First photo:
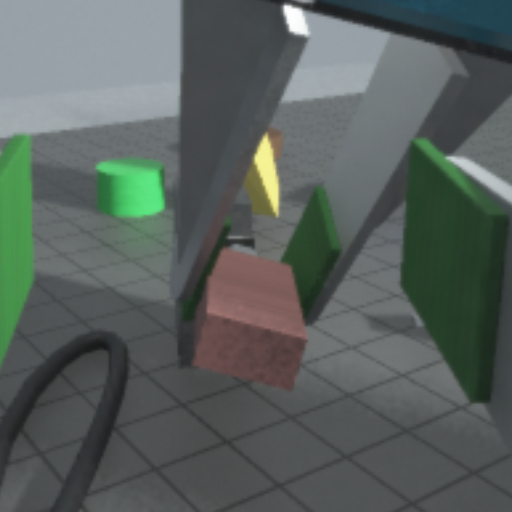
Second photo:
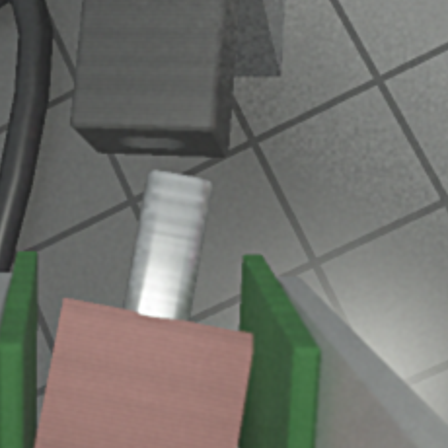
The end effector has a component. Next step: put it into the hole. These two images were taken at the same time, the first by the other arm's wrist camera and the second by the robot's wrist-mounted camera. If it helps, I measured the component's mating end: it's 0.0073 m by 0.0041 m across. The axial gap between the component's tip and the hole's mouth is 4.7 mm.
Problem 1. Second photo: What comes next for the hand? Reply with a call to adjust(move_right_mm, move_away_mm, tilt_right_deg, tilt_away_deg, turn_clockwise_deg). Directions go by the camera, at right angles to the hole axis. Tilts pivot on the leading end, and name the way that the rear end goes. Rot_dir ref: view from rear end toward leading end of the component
adjust(-3.6, 4.6, 5, -1, -15)

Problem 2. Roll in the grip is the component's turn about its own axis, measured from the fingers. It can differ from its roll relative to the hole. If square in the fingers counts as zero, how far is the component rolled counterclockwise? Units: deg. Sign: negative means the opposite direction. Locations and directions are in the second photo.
0
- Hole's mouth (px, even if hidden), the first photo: (223, 261)
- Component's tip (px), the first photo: (242, 253)
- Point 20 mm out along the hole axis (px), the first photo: (231, 291)
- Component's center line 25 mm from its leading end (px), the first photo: (245, 292)
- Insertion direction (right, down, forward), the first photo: [-0.04, -0.15, 0.99]
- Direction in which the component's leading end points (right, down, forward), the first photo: [0.06, -0.15, 0.99]
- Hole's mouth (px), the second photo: (151, 143)
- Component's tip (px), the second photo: (180, 177)
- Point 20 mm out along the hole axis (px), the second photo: (136, 317)
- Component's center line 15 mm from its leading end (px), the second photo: (156, 313)
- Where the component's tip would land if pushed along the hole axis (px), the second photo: (183, 135)
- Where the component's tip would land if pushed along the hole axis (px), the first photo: (239, 246)

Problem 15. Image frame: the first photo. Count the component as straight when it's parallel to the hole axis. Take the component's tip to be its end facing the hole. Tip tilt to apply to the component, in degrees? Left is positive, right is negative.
+5°

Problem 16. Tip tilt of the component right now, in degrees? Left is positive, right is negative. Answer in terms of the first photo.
-5°
